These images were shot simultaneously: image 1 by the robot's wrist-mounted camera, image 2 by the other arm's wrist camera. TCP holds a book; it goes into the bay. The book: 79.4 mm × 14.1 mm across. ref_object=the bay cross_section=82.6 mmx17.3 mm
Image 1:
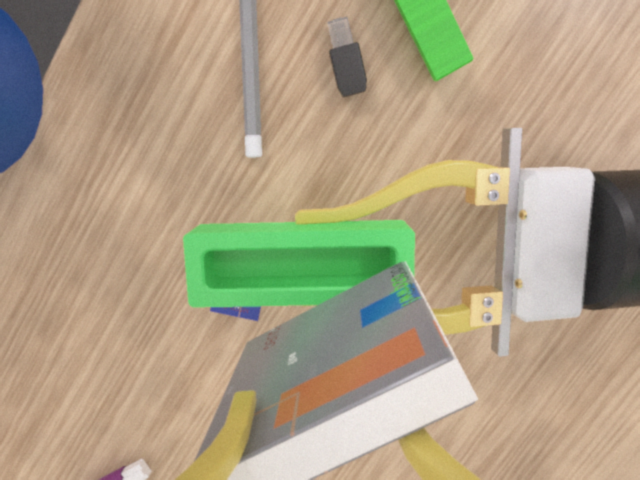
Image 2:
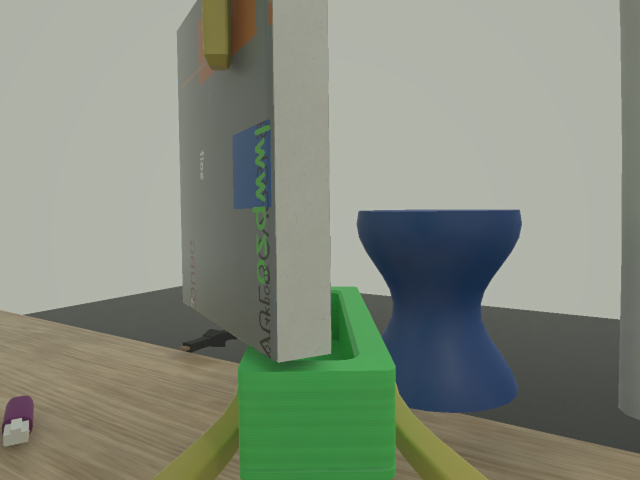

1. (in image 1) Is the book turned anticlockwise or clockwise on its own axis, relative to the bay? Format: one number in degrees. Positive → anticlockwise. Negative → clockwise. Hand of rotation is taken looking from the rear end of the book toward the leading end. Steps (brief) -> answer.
Across its leading end, its midline runs from (252, 355) to (411, 273)
Matched to the bay, that would run from (240, 316) to (421, 315)
So it's rolled about 28° anticlockwise
Answer: 28
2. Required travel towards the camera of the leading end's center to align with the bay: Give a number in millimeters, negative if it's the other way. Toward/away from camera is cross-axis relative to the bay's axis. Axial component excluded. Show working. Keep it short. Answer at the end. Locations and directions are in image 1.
Image 1: leading end at (330, 315), bay at (299, 269)
Image 2: leading end at (240, 322), bay at (316, 315)
Let g be the gap along the axis, d the offset away from image 1's camera, and s the offset to the right in image 1
s ≈ 14.4 mm
In image 1 it looks 17.6 mm out along the axis: 0.27 g + 0.95 d - 0.12 s = 17.6
In image 2 it looks -1.7 mm out along the axis: 0.97 g + 0.02 d - 0.23 s = -1.7
Solving: g = 1.2 mm, d = 20.0 mm
Answer: 20.0
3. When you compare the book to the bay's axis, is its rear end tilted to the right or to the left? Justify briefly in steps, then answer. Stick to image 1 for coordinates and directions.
Leading end at (330, 315)
50 mm back along its center line: (327, 370)
If it were straight, that would be at (332, 370)
The difference has a component of 4.4 px to the left
At about 2.99 px/mm, that's 4.4 / 2.99 = 1.5 mm
Its rear end leans asin(1.5 / 50) = 2° that way, so its leading end points to the right
Answer: left
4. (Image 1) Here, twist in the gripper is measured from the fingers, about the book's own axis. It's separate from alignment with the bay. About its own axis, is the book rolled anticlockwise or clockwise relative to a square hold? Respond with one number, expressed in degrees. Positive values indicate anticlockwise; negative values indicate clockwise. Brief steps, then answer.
Across its leading end, its midline runs from (252, 355) to (411, 273)
Square in the fingers, that would run from (240, 316) to (421, 315)
So it's rolled about 28° anticlockwise
Answer: 28
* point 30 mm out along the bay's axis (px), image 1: (295, 290)
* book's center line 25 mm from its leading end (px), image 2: (238, 231)
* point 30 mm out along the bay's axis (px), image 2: (315, 216)
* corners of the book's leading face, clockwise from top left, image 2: (183, 302), (220, 299), (332, 352), (275, 362)
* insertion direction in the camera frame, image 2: [0.01, 1.00, 0.07]
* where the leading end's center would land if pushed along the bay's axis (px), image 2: (240, 326)
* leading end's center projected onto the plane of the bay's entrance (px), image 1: (330, 314)
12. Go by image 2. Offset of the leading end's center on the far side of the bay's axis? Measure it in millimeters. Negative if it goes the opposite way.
-11.1
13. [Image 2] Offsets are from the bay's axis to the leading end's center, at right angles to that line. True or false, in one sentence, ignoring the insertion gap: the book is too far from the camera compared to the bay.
False, it is not too far from the camera.
